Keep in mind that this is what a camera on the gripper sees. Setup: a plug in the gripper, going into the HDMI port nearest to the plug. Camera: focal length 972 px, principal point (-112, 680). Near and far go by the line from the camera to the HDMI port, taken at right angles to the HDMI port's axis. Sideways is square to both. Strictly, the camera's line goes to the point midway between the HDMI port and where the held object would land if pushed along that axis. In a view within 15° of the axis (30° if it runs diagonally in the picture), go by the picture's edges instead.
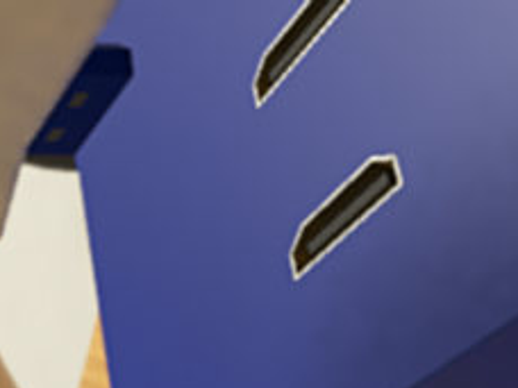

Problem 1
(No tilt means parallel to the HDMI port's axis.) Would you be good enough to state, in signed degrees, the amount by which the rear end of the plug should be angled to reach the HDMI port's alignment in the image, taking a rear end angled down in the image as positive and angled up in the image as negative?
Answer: -12.3°
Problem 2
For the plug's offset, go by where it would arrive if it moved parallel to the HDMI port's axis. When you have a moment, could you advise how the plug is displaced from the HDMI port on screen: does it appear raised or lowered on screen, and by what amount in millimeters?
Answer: Raised, 4.3 mm
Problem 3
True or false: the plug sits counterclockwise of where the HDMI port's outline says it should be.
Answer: False.
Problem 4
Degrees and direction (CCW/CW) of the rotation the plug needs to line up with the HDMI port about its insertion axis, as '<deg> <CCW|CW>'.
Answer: 15.5 CCW
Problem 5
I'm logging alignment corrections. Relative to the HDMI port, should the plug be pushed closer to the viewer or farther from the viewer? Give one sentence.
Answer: It should be pushed closer to the viewer.
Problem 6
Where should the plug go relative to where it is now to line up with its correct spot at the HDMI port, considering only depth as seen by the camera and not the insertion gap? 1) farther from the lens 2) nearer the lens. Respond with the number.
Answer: 2
